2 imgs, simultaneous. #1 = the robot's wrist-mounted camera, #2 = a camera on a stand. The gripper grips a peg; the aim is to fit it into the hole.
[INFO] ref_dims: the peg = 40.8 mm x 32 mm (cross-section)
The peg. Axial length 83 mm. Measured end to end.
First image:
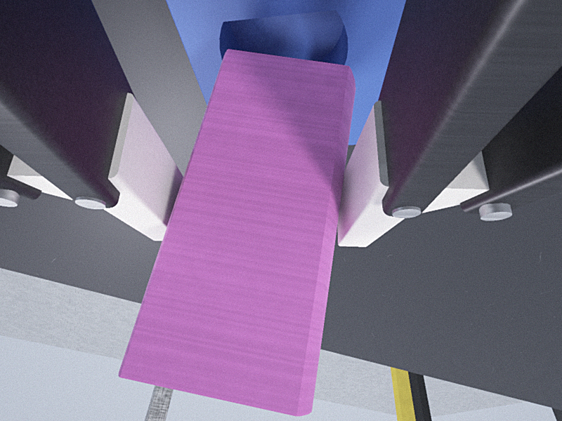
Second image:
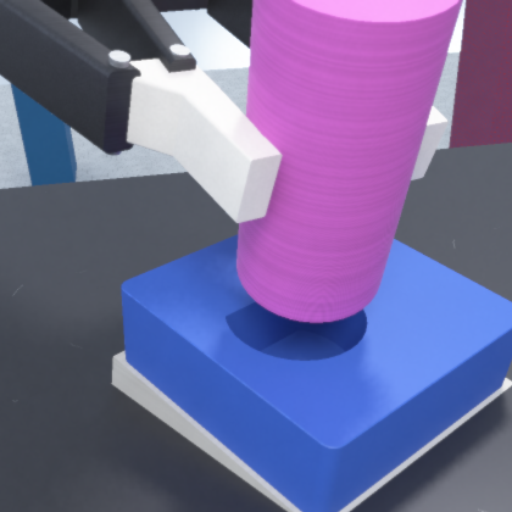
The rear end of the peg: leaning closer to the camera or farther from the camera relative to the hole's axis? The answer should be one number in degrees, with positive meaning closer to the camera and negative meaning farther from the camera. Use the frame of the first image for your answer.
-11
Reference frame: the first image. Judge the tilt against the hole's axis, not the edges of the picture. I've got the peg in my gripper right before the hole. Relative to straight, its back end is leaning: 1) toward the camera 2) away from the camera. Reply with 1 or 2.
2
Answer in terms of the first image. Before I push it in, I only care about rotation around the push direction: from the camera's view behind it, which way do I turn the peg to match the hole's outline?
Counterclockwise
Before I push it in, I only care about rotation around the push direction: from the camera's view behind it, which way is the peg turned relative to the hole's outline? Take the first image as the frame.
Clockwise
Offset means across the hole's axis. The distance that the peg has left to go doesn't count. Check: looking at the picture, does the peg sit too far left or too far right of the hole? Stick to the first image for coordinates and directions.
Too far right
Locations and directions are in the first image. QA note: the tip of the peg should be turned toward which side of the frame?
Left
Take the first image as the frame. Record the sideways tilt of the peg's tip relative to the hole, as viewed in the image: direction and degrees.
Right, 7°
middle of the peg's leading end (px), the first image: (287, 87)
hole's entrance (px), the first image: (283, 53)
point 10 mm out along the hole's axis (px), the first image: (281, 72)
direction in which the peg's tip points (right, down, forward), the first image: [0.19, -0.91, 0.36]
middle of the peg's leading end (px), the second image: (309, 266)
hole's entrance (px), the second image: (296, 314)
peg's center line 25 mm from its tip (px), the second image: (321, 197)
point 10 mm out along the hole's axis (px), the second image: (299, 286)
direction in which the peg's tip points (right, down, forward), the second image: [-0.07, 0.59, 0.80]
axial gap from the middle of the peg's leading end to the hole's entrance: 16.4 mm
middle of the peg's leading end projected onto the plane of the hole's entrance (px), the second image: (303, 313)
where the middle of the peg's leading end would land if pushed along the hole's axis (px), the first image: (289, 55)
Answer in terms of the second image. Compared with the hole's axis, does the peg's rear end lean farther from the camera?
no
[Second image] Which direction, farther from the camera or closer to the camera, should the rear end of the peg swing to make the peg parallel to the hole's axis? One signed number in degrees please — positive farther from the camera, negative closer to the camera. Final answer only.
13
